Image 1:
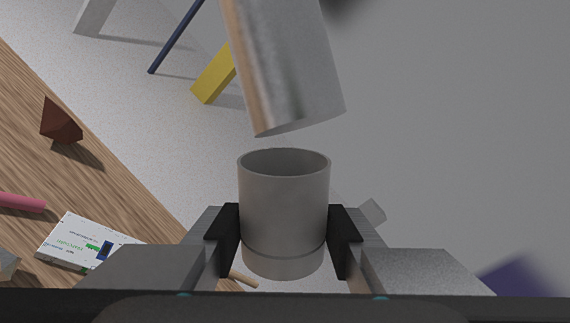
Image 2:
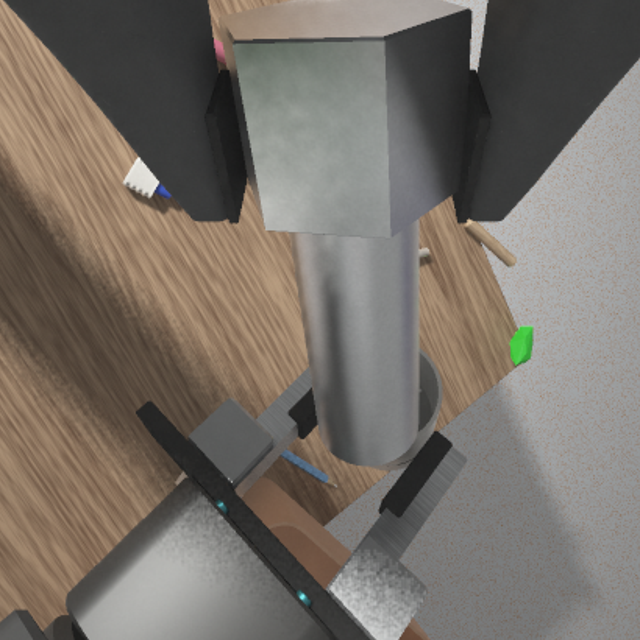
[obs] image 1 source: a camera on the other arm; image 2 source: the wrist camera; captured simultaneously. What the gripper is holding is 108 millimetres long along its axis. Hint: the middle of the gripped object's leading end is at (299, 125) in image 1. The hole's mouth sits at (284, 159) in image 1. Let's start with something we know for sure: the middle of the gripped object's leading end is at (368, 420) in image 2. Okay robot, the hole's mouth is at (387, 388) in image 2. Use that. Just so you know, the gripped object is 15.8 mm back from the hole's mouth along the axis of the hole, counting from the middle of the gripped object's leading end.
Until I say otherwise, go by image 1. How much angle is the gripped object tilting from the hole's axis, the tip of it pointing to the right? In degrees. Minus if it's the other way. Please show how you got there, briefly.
Tip at (299, 125)
30 mm back along its center line: (273, 24)
If it were straight, that would be at (303, 8)
The difference has a component of 31.0 px to the left
At about 3.66 px/mm, that's 31.0 / 3.66 = 8.5 mm
Its rear end leans asin(8.5 / 30) = 16° that way, so its tip points to the right
Answer: 16

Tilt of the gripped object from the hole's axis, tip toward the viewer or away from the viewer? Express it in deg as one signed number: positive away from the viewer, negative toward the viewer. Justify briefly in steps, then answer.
If it were straight, the gripped object would be seen about 79° from end-on
It's seen about 95° from end-on
Its rear end leans 95 - 79 = 16° away from the viewer, so its tip points toward the viewer
Answer: -16

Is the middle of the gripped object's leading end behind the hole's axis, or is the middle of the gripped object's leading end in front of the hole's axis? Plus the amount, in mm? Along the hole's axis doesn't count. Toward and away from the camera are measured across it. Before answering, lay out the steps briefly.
Image 1: tip at (299, 125), hole at (284, 159)
Image 2: tip at (368, 420), hole at (387, 388)
Let g be the gap along the axis, d the offset away from image 1's camera, and s the offset to the right in image 1
s ≈ 5.0 mm
In image 1 it looks 10.3 mm out along the axis: 0.95 g + 0.32 d - 0.01 s = 10.3
In image 2 it looks -8.8 mm out along the axis: 0.3 g + 0.74 d - 0.61 s = -8.8
Solving: g = 15.6 mm, d = -14.1 mm
Answer: in front, 14.1 mm
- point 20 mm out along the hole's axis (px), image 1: (284, 104)
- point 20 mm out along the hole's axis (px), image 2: (387, 366)
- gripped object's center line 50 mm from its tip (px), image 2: (357, 277)
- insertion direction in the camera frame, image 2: [0.06, 0.57, 0.82]
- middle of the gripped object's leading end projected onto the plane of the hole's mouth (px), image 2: (369, 434)
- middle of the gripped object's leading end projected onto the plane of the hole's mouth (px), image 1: (298, 174)

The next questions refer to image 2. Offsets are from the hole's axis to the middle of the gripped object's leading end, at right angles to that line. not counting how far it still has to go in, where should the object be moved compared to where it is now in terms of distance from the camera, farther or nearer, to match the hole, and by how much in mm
farther, 13.9 mm

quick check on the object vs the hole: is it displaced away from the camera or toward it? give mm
toward the camera, 13.9 mm
